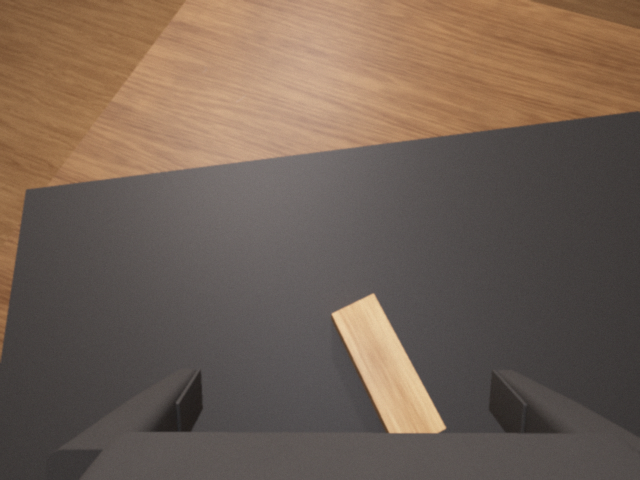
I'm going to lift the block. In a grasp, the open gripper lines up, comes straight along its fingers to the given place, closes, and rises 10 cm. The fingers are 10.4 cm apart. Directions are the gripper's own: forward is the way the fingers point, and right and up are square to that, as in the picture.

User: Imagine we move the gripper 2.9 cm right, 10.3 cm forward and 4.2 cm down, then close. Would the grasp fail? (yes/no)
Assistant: no

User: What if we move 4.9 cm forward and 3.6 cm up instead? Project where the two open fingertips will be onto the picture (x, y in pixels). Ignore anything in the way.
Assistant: (230, 262) and (449, 263)

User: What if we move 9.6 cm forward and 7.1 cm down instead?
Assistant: (253, 408) and (414, 408)

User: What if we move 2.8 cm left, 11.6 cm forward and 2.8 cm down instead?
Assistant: (216, 333) and (368, 333)

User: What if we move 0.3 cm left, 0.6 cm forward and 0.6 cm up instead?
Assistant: (198, 365) and (476, 366)

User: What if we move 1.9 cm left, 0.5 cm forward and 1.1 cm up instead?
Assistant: (151, 353) and (434, 354)

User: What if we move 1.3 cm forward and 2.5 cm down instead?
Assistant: (214, 428) and (471, 429)

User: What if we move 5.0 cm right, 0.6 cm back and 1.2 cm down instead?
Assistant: (341, 429) and (637, 431)

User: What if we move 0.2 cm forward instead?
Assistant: (204, 385) and (487, 386)
